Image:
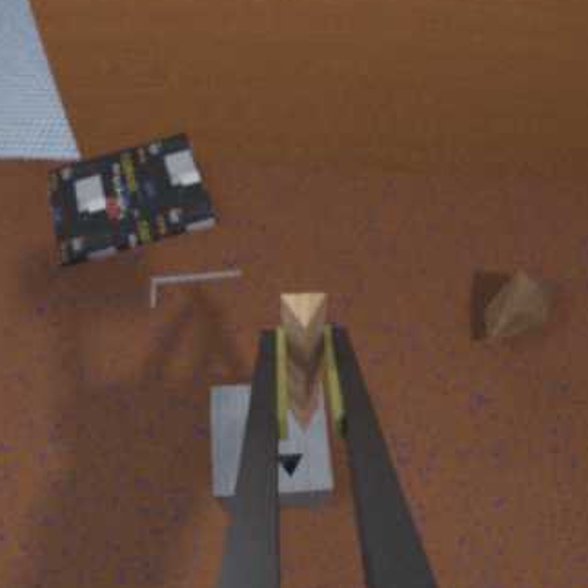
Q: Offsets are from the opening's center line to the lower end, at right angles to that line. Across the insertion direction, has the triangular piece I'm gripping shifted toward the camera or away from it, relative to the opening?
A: It has shifted toward the camera.

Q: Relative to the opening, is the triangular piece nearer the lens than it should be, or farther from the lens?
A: Nearer

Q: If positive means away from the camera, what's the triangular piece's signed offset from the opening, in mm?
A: -5.6 mm

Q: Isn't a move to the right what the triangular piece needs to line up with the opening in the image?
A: No

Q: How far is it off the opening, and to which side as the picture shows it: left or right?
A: 6.1 mm to the right
